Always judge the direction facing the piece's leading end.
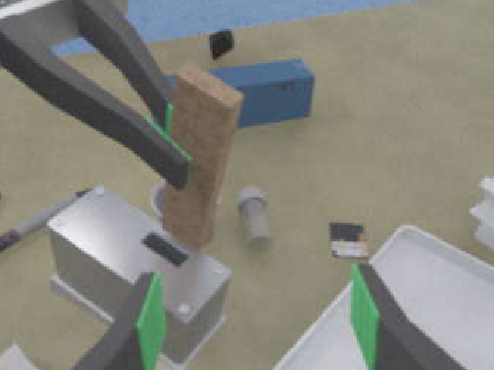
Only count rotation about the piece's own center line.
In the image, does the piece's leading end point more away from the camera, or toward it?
away

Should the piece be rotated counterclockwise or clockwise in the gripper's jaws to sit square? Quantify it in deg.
counterclockwise, 12°
